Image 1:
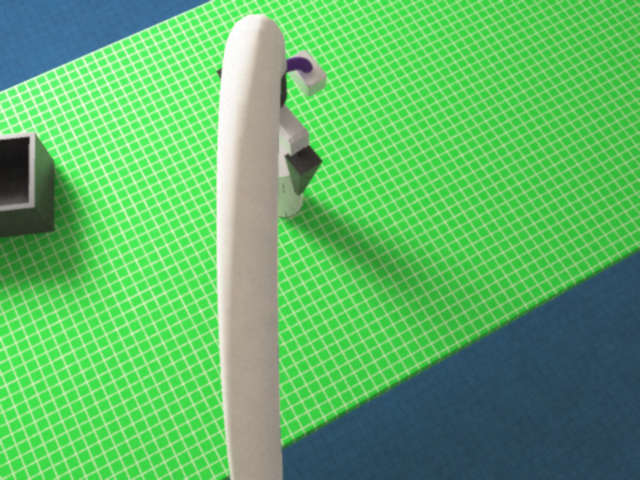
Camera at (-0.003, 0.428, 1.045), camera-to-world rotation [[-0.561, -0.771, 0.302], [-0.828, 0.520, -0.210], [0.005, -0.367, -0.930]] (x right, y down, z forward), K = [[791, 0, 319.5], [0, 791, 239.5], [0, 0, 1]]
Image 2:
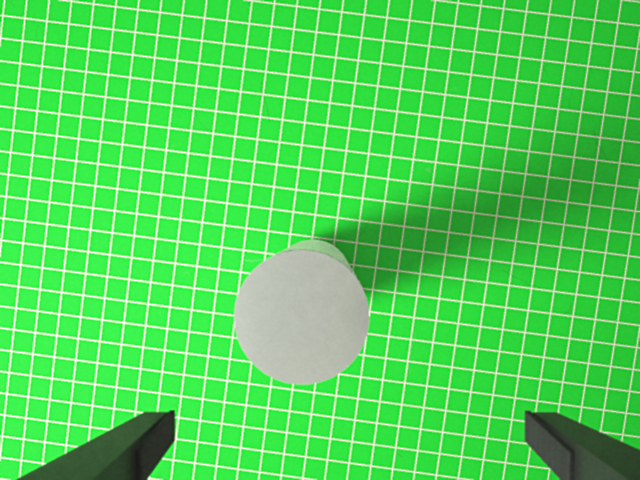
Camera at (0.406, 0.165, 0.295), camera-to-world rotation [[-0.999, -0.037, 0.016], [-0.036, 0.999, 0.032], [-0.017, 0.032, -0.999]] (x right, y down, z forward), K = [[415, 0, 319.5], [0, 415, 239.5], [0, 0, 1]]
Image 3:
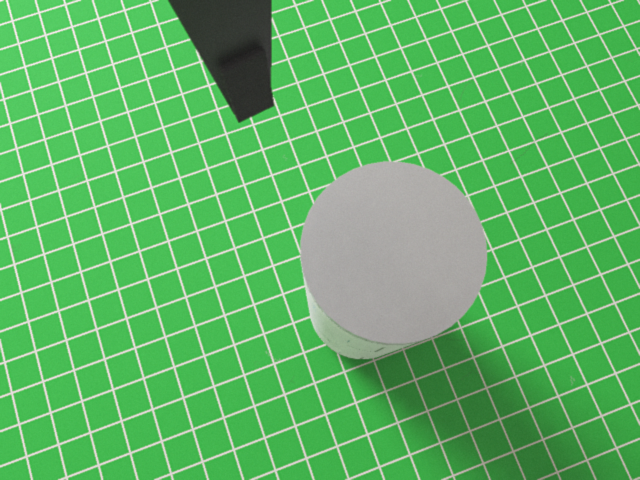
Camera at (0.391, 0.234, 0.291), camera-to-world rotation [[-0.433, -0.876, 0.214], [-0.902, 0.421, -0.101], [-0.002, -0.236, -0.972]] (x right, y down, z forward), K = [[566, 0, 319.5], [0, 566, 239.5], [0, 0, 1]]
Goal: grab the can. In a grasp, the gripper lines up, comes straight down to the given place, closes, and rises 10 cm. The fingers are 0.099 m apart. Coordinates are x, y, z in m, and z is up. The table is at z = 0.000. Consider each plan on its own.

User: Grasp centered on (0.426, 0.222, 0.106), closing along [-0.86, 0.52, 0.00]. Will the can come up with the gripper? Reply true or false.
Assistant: false

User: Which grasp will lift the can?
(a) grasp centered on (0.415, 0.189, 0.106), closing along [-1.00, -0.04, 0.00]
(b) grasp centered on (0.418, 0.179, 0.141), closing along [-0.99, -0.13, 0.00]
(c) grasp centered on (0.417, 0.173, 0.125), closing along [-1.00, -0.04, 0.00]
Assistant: (a)
